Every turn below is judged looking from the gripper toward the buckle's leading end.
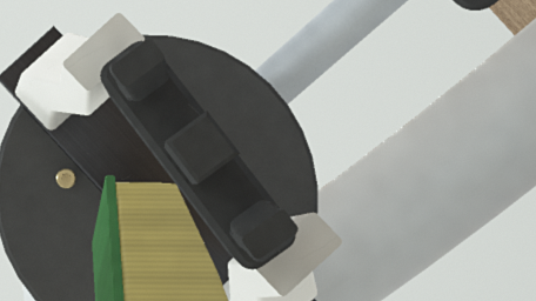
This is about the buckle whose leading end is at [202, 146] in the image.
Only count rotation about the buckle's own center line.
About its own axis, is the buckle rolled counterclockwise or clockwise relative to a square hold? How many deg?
Counterclockwise, 6.3 degrees
